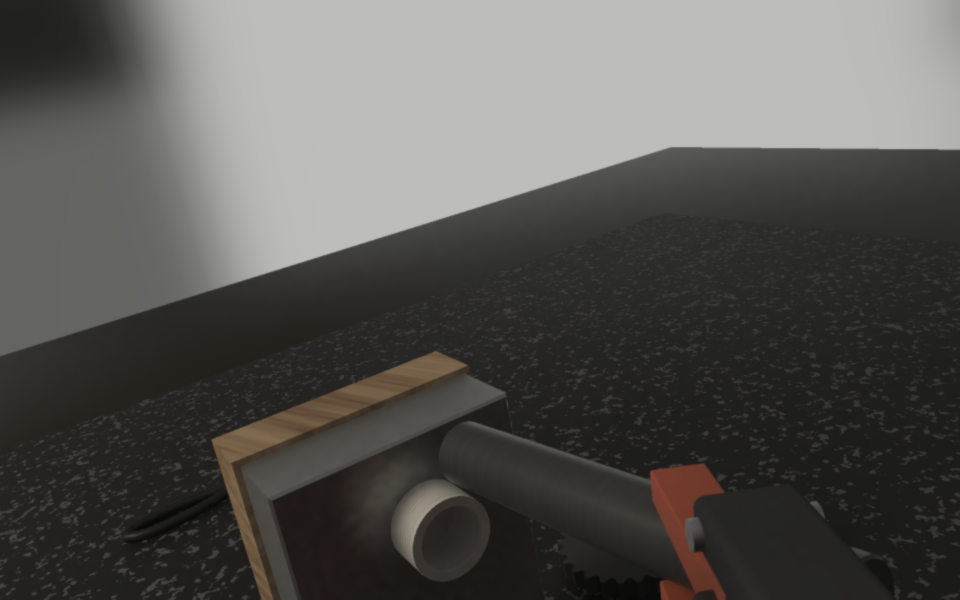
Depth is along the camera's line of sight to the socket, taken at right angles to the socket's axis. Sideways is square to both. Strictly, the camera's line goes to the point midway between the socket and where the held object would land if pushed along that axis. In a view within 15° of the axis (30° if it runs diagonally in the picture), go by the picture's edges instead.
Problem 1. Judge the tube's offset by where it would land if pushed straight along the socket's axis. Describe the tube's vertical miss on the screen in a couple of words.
Too far up

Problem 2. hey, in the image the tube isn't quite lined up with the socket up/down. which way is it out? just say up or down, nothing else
up

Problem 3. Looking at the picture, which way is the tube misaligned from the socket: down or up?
Up

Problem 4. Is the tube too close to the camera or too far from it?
Too close

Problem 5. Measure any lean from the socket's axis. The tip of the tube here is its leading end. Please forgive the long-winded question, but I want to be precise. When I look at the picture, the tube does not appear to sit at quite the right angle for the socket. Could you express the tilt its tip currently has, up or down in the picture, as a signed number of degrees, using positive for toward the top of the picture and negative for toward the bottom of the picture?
-6°

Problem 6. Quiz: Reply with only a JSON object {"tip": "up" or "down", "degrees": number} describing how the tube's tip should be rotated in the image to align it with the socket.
{"tip": "up", "degrees": 6}

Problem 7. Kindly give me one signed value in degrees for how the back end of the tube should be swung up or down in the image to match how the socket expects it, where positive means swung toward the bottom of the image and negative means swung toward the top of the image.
+6°
